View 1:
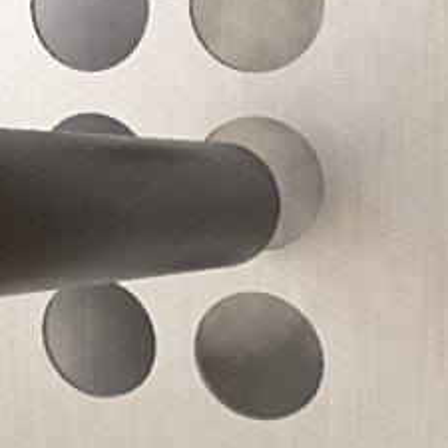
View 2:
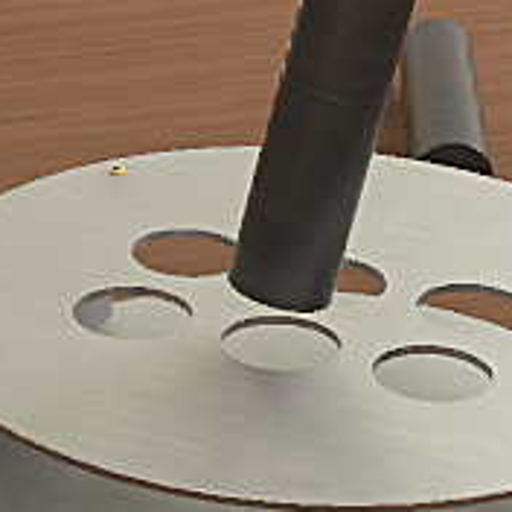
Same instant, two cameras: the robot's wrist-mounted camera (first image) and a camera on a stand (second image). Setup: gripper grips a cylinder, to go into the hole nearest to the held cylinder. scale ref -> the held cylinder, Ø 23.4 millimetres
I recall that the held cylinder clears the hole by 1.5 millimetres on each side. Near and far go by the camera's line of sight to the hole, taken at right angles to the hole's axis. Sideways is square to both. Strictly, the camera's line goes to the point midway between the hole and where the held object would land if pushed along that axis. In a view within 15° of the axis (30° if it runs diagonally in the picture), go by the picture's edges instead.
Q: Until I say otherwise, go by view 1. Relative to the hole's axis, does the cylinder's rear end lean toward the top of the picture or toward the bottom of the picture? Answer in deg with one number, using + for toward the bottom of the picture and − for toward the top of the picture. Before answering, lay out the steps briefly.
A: Tip at (220, 205)
50 mm back along its center line: (84, 209)
If it were straight, that would be at (111, 264)
The difference has a component of 61.5 px toward the top of the picture
At about 6.55 px/mm, that's 61.5 / 6.55 = 9.4 mm
Its rear end leans asin(9.4 / 50) = 11° that way, so its tip points toward the bottom of the picture
=> -11
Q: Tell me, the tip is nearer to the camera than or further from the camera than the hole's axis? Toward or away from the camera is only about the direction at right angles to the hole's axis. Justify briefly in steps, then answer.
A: View 1: tip at (220, 205), hole at (256, 184)
View 2: tip at (279, 287), hole at (281, 342)
Let g be the gap along the axis, d the offset away from view 1's camera, and s the offset downward in view 1
s ≈ 0.3 mm
In view 1 it looks 7.6 mm out along the axis: 0.35 g + 0.94 d = 7.6
In view 2 it looks 11.7 mm out along the axis: 0.89 g + 0.44 d - 0.1 s = 11.7
Solving: g = 11.3 mm, d = 3.9 mm
=> Further
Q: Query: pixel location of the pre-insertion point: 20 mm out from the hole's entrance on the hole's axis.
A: (221, 202)
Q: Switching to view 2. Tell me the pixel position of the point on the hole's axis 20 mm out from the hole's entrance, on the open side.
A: (286, 258)
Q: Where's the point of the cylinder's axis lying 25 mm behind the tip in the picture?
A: (307, 183)
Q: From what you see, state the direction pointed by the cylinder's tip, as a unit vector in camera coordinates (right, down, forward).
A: [-0.27, 0.91, 0.32]
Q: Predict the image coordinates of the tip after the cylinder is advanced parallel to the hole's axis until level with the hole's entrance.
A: (276, 334)
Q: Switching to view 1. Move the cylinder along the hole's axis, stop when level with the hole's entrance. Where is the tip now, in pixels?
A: (240, 194)
